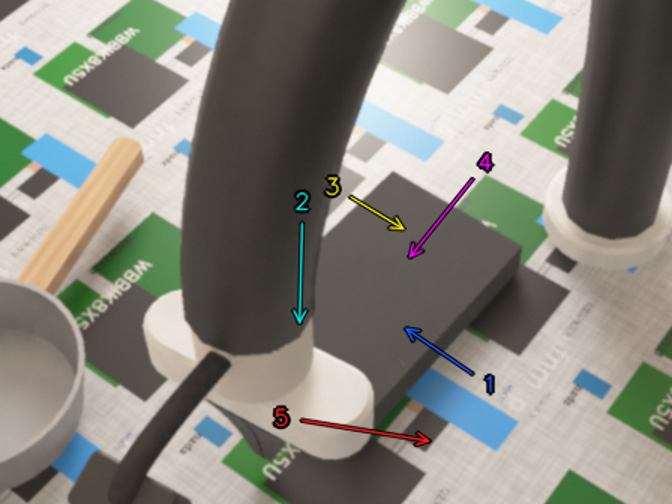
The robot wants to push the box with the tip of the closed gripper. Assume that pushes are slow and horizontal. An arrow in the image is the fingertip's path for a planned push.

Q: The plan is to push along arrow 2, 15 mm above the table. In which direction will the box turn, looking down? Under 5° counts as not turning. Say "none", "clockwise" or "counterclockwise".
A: counterclockwise
